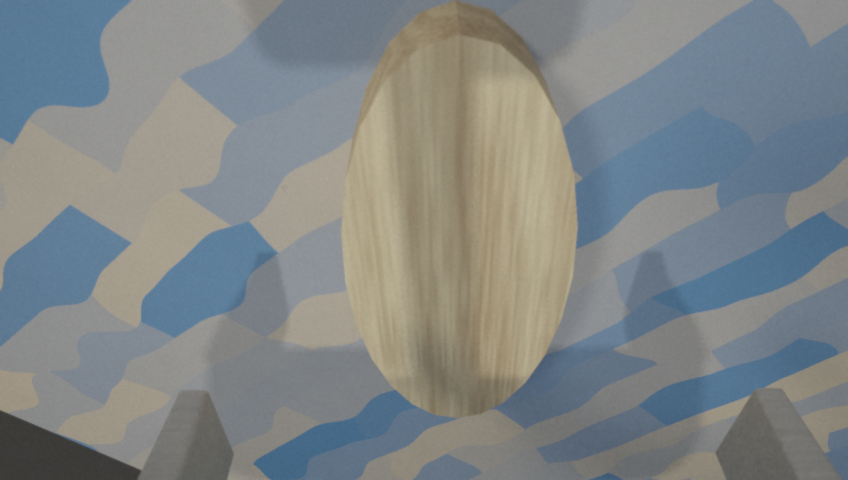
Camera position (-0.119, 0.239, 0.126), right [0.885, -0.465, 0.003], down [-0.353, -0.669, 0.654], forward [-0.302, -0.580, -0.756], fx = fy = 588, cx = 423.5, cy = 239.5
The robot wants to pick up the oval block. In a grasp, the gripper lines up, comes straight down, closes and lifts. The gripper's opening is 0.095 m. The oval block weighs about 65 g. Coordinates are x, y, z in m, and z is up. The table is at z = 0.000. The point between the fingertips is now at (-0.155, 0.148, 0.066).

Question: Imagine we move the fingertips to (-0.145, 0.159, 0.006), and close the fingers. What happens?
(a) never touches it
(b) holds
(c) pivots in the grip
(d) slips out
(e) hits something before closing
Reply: b
